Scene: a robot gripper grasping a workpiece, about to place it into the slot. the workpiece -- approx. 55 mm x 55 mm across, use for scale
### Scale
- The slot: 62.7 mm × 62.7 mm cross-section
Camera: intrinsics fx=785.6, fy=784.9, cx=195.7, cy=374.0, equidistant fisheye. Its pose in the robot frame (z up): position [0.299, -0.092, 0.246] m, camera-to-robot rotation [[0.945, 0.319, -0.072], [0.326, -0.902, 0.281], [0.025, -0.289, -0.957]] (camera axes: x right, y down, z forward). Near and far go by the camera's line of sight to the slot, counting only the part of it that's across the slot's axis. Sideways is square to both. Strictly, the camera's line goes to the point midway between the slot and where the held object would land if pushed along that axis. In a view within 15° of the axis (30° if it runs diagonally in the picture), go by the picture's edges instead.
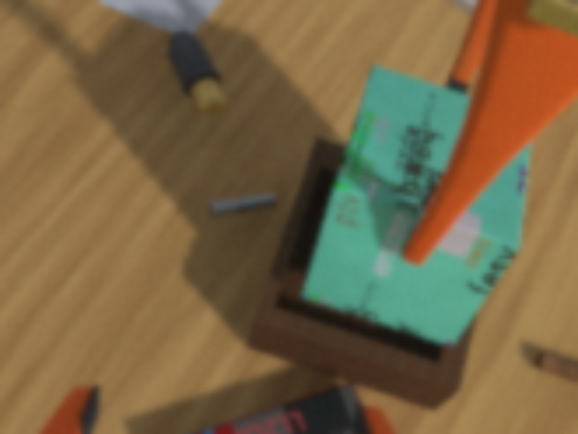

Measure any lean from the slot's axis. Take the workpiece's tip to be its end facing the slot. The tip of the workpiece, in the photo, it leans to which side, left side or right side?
right
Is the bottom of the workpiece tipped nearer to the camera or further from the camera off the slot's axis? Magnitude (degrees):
6.5° nearer
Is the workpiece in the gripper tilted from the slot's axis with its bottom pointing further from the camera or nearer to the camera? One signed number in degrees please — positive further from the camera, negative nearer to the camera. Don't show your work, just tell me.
-6.5
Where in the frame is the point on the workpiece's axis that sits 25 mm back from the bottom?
[411, 220]
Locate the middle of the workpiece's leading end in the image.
[393, 259]
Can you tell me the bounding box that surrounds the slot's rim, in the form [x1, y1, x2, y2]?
[273, 166, 471, 363]
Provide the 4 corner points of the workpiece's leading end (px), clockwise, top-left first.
[339, 183], [471, 227], [449, 344], [304, 296]
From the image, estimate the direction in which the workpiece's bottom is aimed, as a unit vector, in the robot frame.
[0.03, -0.12, -0.99]
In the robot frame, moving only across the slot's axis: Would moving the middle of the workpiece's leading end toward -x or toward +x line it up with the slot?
-x
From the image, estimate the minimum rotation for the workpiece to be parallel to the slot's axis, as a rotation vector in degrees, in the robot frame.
[7, 2, 0]
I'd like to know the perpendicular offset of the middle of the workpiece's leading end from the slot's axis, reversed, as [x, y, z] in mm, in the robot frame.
[-4.4, 1.0, 0.0]
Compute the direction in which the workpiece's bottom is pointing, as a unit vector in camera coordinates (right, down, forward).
[-0.03, 0.41, 0.91]
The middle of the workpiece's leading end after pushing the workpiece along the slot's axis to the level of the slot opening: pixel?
[389, 266]
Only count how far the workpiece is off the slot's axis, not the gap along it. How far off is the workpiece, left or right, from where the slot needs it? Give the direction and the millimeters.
4.5 mm right
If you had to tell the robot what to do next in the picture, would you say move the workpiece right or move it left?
I'd say move it left.
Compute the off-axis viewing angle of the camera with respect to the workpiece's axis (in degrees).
36.2
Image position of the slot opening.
[378, 260]
